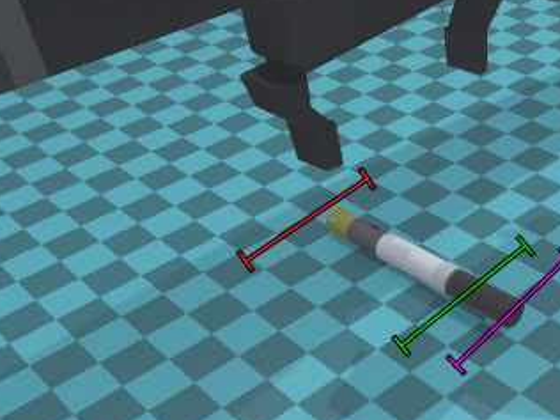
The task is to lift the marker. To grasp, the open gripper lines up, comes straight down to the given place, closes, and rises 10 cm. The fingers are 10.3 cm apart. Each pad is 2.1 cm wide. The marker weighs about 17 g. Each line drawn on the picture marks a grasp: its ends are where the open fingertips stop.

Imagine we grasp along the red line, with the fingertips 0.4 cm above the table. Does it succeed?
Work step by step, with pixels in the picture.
Open fingertips: [245, 261] and [367, 178]
Way in: clear.
Between the pads: nothing. They close 0.9 cm to the side of it.
Answer: No
